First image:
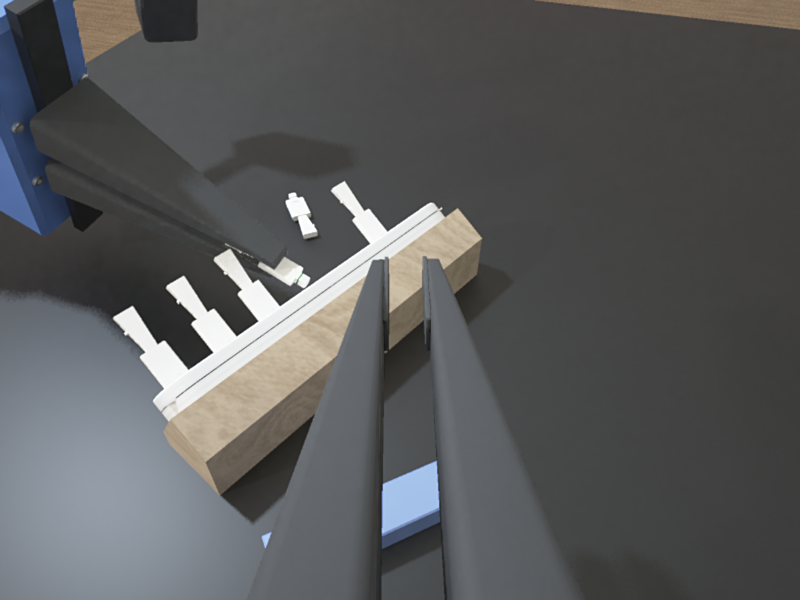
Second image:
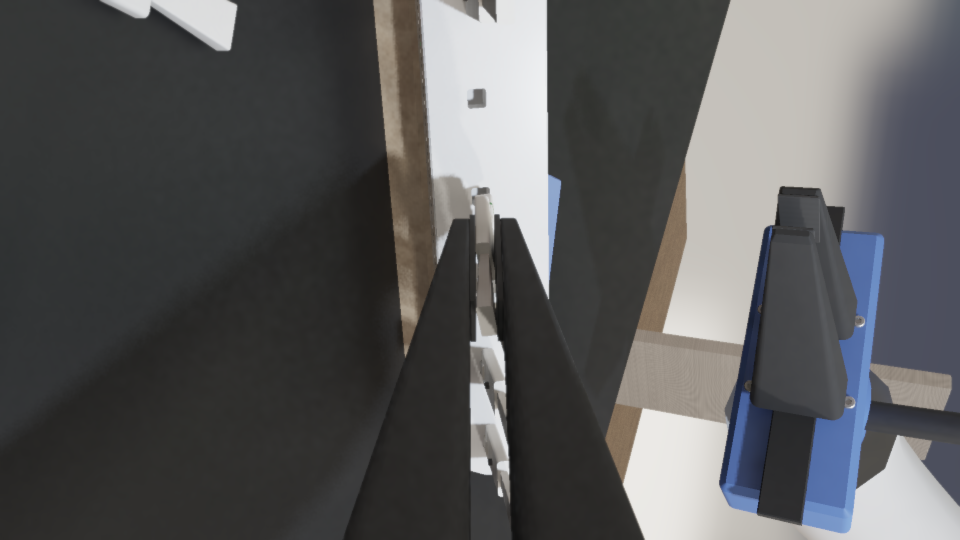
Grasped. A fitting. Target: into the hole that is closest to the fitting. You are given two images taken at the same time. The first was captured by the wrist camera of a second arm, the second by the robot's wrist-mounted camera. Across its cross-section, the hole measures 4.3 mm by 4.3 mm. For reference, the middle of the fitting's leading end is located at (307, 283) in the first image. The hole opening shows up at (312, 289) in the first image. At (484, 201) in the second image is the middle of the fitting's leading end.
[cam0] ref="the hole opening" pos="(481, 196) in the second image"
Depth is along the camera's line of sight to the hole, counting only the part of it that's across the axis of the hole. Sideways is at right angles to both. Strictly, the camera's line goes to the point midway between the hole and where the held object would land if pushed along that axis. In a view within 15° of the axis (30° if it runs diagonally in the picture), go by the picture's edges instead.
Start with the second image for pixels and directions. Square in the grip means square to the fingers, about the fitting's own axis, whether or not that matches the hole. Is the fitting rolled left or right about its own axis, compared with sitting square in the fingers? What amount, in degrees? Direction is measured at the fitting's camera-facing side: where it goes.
8° left
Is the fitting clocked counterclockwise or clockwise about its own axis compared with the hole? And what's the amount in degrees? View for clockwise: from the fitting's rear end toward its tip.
8° counterclockwise
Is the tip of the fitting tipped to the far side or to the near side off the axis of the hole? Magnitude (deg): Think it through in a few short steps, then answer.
Tip at (484, 201)
30 mm back along its center line: (486, 289)
If it were straight, that would be at (512, 247)
The difference has a component of 26.1 px to the far side
At about 4.64 px/mm, that's 26.1 / 4.64 = 5.6 mm
Its rear end leans asin(5.6 / 30) = 11° that way, so its tip points to the near side
So: 11° to the near side
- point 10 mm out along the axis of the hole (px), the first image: (298, 272)
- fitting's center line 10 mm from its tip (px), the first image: (287, 271)
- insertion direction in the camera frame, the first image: [0.62, 0.78, 0.00]
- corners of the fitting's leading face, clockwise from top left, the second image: (473, 195), (491, 192), (494, 207), (476, 209)
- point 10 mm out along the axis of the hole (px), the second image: (489, 209)
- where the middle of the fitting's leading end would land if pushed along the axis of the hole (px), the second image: (481, 196)
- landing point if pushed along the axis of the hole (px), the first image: (312, 289)
